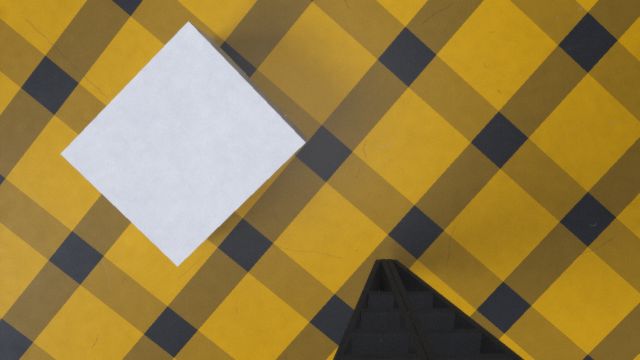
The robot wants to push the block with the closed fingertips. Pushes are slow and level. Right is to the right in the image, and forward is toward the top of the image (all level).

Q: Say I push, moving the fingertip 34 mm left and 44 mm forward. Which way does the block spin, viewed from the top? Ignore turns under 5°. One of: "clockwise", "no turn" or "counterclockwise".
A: counterclockwise

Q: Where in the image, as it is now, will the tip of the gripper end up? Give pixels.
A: (273, 134)

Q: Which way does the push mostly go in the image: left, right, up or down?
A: up

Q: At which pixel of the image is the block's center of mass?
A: (195, 145)

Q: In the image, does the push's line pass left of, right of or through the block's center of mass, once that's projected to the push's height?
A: Right of it

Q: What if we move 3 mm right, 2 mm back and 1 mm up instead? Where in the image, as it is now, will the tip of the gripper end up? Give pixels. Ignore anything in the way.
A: (397, 281)

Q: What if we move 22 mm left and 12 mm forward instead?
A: (314, 236)

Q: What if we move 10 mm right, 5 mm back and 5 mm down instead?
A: (413, 283)
